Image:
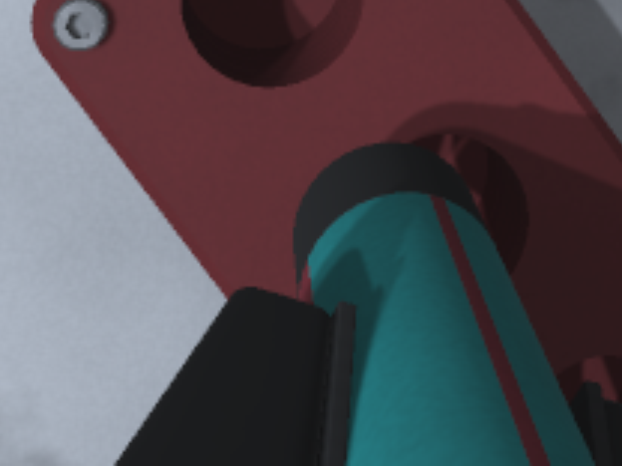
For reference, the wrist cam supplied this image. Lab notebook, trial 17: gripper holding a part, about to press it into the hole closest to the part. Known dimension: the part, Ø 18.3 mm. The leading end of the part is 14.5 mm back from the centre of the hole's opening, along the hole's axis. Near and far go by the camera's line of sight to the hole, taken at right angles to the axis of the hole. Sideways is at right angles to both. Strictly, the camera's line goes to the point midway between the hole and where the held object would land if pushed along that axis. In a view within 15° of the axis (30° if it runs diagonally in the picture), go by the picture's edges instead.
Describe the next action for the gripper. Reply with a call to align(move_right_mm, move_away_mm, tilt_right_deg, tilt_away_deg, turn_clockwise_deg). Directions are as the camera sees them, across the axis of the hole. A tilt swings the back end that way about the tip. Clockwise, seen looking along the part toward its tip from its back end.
align(5.5, 7.7, 3, -4, 0)
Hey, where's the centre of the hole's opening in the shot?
[441, 224]
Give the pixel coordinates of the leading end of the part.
[385, 231]
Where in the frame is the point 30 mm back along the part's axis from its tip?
[431, 397]
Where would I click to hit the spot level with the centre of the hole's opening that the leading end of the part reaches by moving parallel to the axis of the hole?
[367, 186]
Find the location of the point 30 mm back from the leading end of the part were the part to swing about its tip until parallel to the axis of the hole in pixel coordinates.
[441, 364]
